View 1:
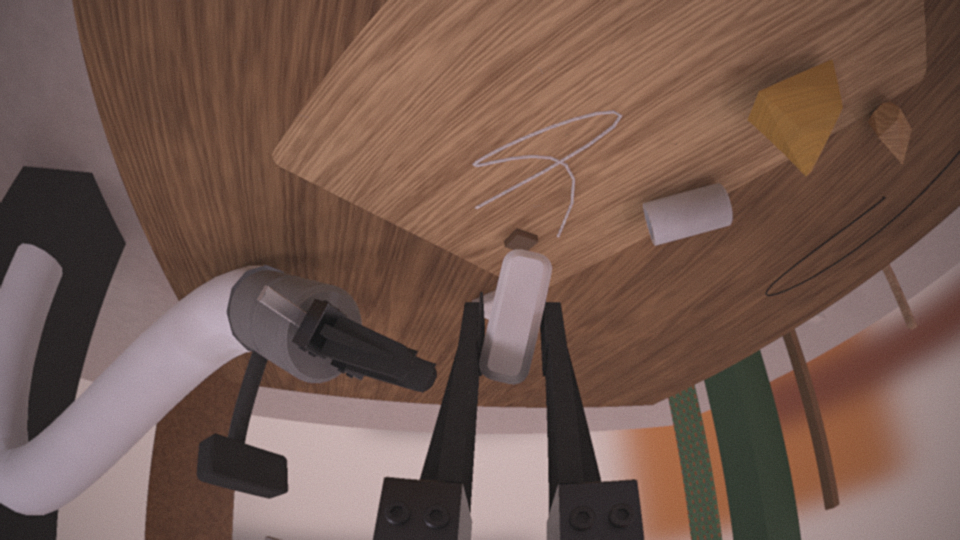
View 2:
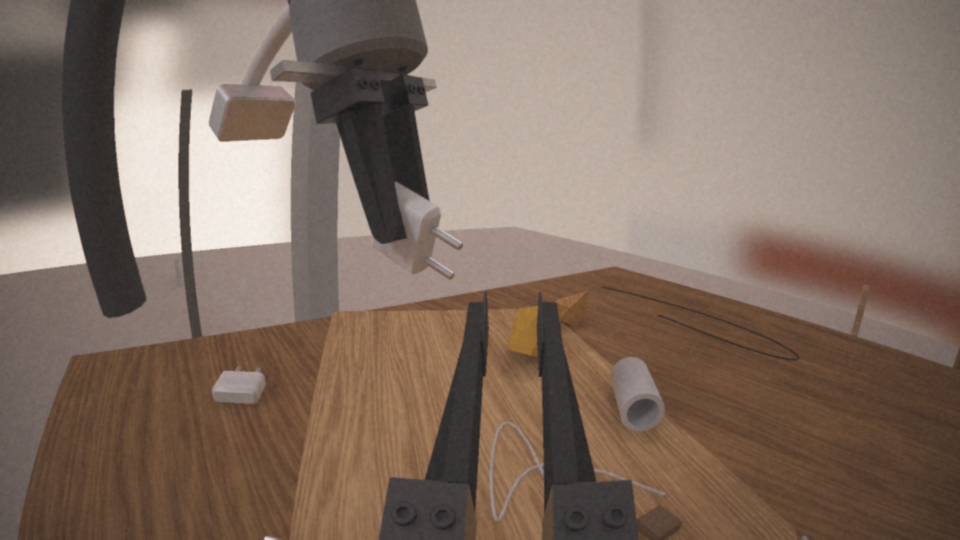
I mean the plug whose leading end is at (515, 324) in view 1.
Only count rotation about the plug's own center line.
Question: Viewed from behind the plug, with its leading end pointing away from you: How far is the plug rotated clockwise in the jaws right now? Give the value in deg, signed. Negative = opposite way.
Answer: 13
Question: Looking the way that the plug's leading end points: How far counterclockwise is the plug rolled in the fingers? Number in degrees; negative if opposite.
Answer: -13
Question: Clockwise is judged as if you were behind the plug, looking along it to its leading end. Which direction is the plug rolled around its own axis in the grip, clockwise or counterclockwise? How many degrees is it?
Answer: clockwise, 13°
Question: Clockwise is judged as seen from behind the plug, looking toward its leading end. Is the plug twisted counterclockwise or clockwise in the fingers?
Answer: clockwise
